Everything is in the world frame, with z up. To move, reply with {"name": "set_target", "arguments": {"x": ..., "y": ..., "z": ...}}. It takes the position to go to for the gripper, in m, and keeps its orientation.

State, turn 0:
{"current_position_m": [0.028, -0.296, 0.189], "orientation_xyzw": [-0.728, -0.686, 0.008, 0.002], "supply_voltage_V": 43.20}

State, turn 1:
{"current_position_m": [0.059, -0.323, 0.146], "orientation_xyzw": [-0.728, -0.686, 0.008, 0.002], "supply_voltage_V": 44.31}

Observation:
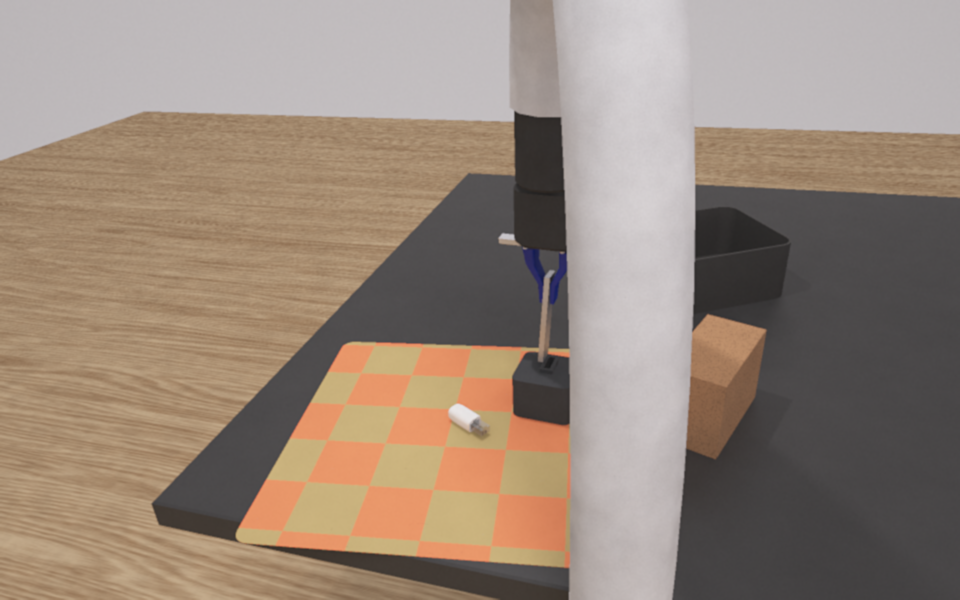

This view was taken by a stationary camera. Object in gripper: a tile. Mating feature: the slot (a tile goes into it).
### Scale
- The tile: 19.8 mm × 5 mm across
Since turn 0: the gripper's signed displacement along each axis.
[0.031, -0.027, -0.043]

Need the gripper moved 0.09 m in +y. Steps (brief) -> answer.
Now at [0.059, -0.323, 0.146]
Move by [0.000, 0.090, 0.000]
x: 0.059 + 0.000 = 0.059
y: -0.323 + 0.090 = -0.233
z: 0.146 + 0.000 = 0.146
=> {"name": "set_target", "arguments": {"x": 0.059, "y": -0.233, "z": 0.146}}
